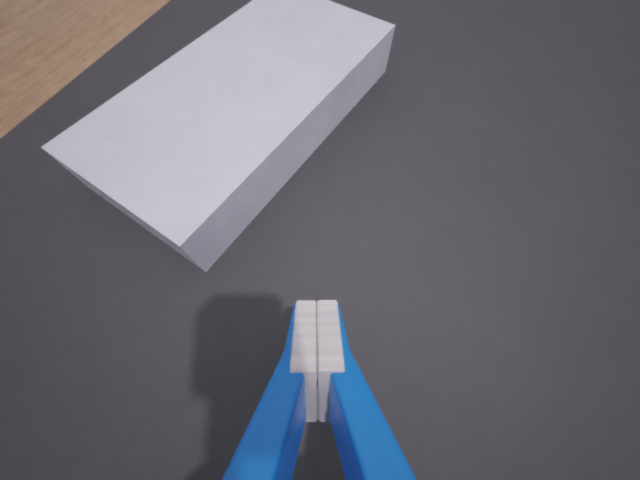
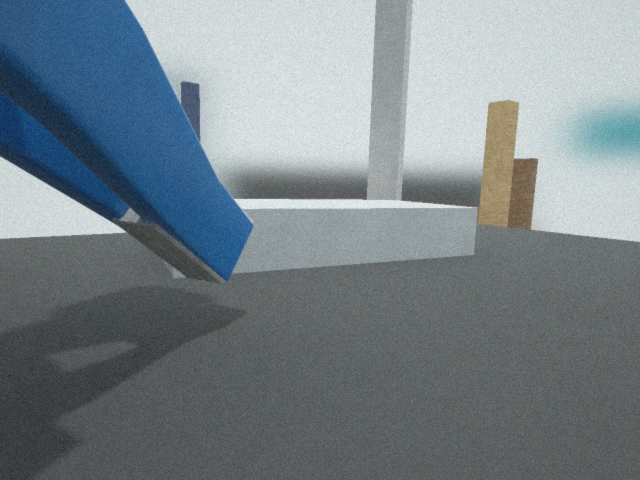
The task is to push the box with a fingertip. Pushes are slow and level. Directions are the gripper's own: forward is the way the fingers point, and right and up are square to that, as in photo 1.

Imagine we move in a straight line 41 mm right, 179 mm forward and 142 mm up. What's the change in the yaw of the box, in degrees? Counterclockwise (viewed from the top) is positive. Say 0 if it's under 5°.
12

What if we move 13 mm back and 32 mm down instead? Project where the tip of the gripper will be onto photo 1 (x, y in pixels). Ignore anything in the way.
(317, 397)
